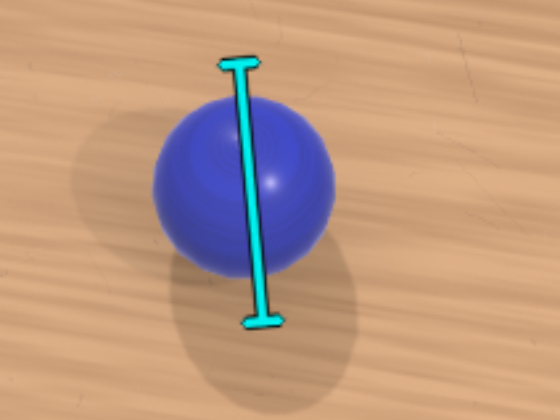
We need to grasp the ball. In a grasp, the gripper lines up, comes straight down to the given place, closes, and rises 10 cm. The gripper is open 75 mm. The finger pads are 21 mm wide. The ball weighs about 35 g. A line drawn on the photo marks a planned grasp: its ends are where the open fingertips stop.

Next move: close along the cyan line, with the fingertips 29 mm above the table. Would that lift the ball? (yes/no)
yes
